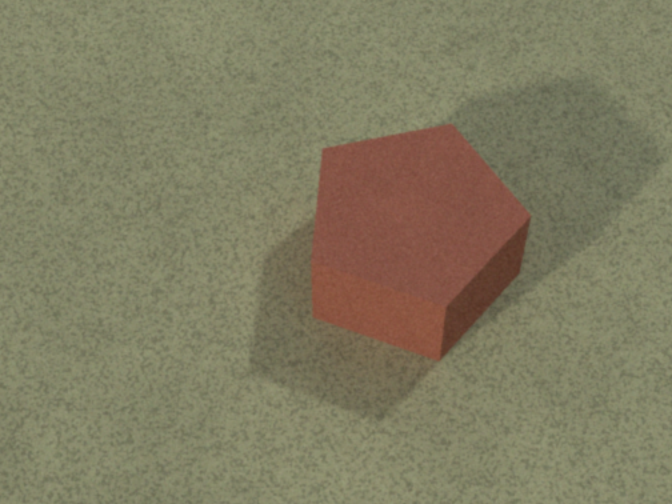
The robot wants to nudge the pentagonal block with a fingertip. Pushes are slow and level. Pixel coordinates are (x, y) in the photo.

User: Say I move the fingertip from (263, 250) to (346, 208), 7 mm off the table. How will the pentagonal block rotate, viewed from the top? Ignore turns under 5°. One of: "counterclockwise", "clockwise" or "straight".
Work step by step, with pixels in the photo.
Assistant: In the photo, it goes mostly right.
The center of mass is at (410, 238). Projected to the push's height, it's at (409, 254).
The push's line passes above the center of mass.
Pushing right, above the center of mass, turns it clockwise.
Answer: clockwise
